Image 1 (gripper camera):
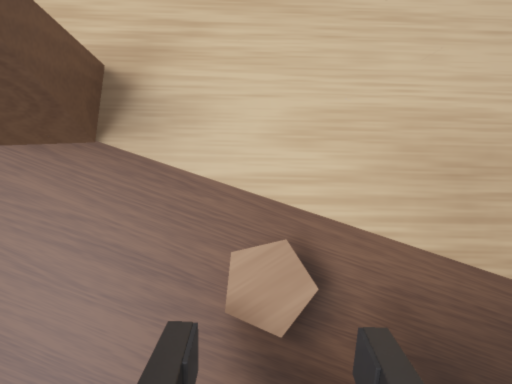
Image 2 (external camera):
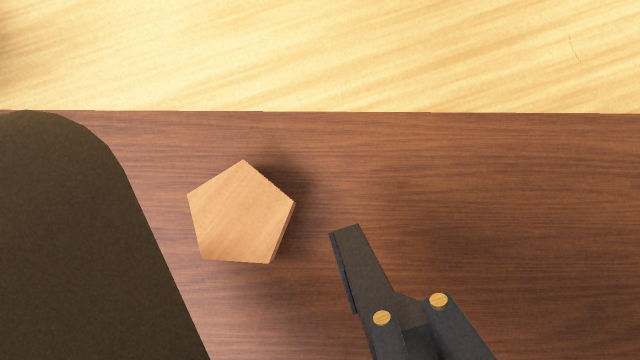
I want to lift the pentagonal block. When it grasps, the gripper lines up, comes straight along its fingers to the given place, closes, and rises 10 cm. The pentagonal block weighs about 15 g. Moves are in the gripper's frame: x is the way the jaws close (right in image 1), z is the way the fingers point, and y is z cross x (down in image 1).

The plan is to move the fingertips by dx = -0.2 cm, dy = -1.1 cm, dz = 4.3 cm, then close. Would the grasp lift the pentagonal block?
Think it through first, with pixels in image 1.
Open fingertips: (208, 263) and (327, 267)
Their height above the table: 1.1 cm
Way in: clear.
The fingers overlap it by 2.0 cm from their tips.
Width at the pads: 3.8 cm
Once gripped, the pads press on it head-on.
Weight: about 15 g
Center of mass: (267, 287)
The pads can hold that.
Answer: Yes.

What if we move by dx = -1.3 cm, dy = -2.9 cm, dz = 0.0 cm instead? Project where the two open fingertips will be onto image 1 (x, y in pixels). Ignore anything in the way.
(158, 271) and (325, 276)

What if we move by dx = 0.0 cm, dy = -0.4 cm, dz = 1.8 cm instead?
(205, 306) and (343, 310)

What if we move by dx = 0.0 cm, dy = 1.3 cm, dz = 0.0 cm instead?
(198, 376) and (350, 380)
